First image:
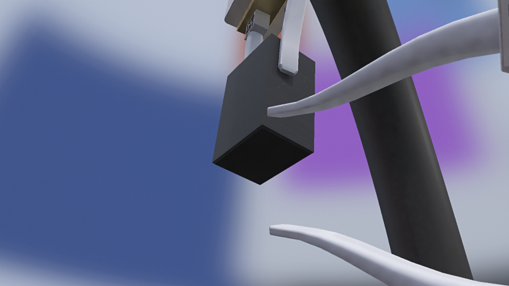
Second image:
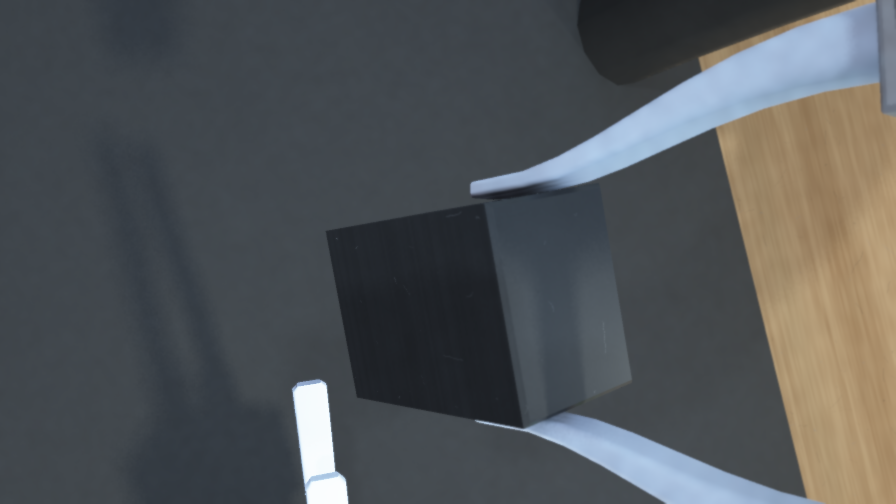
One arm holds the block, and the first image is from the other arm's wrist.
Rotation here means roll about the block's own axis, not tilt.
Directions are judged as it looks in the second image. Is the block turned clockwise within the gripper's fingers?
No
